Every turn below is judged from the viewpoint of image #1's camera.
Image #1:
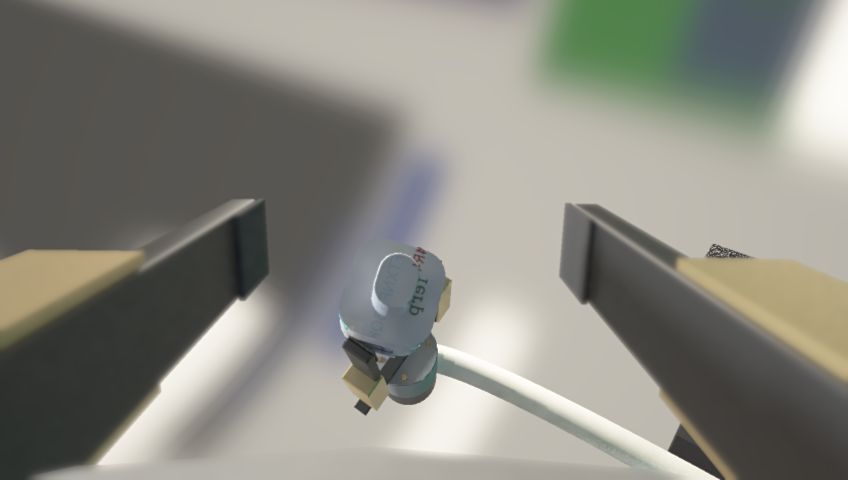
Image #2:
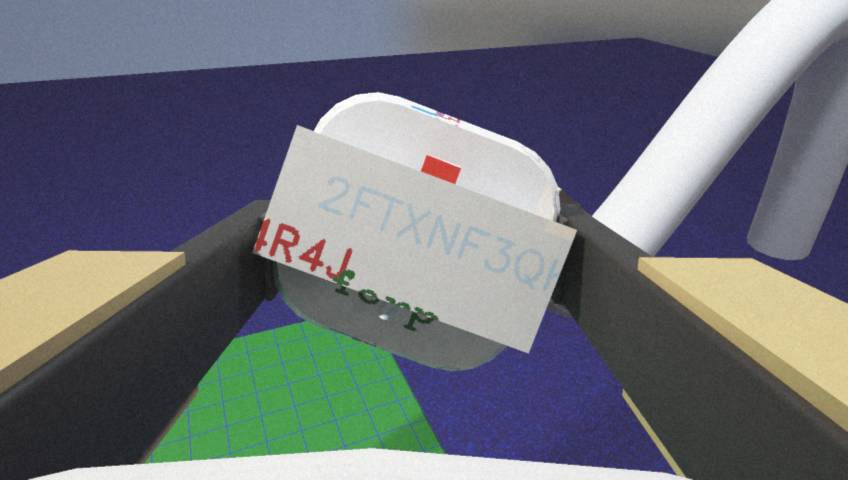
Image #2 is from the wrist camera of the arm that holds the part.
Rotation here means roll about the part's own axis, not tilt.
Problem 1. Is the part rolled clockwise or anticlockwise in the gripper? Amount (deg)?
Anticlockwise, 20 deg

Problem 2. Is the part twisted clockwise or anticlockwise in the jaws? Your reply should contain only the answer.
Anticlockwise

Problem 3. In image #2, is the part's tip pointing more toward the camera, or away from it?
Away
